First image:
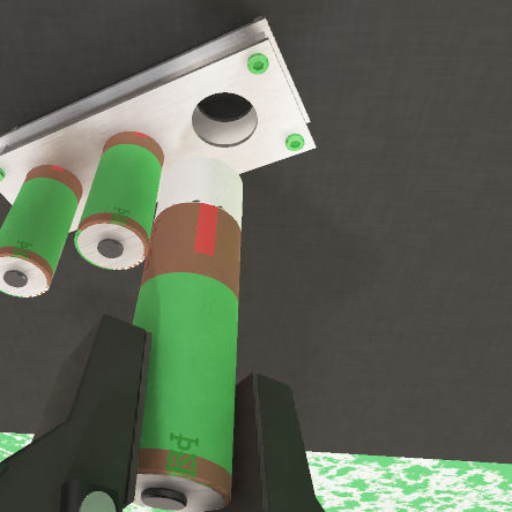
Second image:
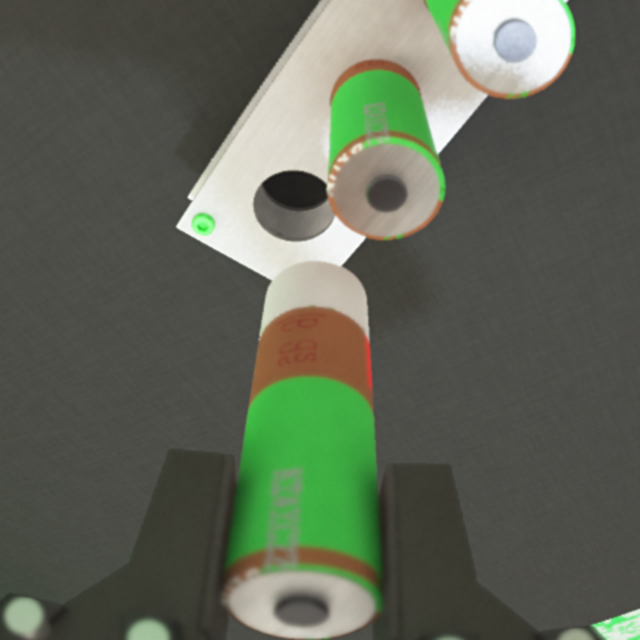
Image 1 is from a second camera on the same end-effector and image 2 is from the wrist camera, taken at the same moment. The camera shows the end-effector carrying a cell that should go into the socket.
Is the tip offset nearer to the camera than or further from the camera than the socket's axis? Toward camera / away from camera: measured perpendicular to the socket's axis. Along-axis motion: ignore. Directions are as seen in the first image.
nearer

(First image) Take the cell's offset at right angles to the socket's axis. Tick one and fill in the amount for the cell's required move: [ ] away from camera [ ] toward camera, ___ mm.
Away from camera, 4 mm
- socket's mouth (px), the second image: (294, 207)
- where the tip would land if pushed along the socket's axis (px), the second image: (321, 210)

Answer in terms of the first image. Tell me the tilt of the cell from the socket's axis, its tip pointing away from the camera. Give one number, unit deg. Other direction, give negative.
-4

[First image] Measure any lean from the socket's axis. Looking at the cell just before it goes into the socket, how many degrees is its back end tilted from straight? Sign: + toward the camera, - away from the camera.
-4°
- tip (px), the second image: (316, 302)

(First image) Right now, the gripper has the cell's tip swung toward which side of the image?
Right

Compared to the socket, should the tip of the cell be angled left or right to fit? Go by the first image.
Left.
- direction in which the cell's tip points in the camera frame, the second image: [0.02, -0.48, 0.88]
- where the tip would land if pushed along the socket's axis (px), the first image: (207, 110)
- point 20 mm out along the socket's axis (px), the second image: (289, 252)
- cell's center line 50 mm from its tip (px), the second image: (307, 492)
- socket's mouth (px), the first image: (224, 121)
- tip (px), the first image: (202, 185)
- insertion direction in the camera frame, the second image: [0.03, -0.54, 0.84]
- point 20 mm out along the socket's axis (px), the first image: (223, 159)

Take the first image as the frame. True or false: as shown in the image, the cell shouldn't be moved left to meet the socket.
True

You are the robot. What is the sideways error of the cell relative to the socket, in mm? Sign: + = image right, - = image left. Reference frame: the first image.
-6 mm

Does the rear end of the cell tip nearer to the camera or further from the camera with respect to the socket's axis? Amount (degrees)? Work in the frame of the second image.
nearer, 4 deg

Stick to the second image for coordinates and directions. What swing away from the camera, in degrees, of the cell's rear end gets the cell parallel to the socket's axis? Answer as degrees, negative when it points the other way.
4
